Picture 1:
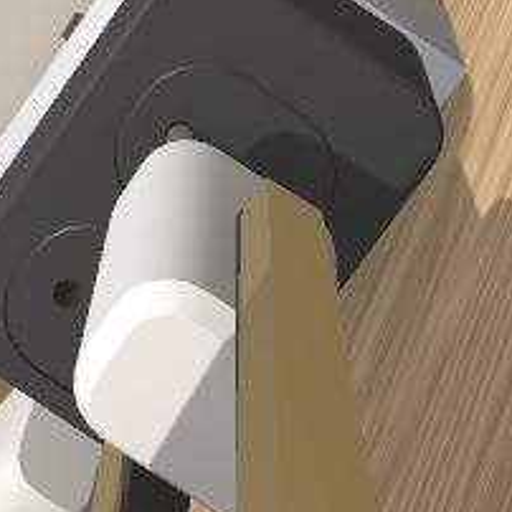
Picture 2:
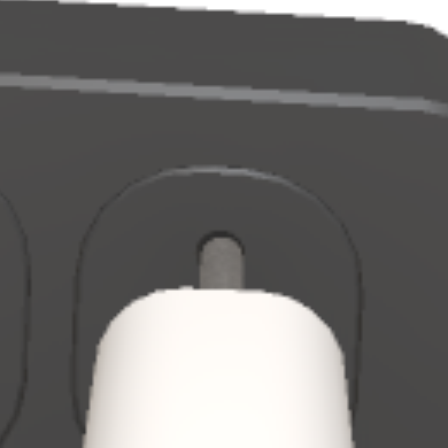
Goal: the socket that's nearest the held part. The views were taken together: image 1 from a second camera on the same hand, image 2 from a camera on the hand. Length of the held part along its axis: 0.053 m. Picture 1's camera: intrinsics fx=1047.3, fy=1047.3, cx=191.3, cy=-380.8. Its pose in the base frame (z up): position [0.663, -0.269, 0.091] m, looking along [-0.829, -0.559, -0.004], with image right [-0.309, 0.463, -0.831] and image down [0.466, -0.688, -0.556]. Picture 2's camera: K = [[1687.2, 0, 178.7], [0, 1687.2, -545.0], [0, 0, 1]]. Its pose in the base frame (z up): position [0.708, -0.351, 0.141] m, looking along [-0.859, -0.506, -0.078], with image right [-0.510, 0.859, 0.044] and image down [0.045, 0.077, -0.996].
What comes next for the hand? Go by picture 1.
It's lined up and straight, so guide it straight in.
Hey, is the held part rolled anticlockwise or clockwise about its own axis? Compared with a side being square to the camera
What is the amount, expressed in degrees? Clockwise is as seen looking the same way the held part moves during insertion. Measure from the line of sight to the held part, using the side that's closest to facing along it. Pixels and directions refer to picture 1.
Clockwise, 28.9°
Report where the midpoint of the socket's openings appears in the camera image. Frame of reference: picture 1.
[225, 166]
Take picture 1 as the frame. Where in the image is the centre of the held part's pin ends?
[226, 166]
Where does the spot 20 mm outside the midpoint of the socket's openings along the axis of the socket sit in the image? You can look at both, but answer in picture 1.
[223, 245]
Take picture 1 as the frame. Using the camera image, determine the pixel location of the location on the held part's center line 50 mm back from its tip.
[211, 402]
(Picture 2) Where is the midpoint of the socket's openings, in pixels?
[216, 339]
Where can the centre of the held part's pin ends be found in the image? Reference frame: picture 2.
[219, 342]
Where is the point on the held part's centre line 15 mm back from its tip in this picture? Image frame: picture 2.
[218, 430]
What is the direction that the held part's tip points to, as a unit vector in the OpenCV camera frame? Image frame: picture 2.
[0.03, -0.05, 1.00]
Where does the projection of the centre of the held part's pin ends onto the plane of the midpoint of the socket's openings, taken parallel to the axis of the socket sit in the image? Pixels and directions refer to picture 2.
[219, 339]
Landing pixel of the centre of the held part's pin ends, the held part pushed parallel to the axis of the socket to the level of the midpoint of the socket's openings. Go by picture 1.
[226, 164]
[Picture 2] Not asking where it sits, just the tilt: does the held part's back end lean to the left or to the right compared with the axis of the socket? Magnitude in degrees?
Right, 0.2°
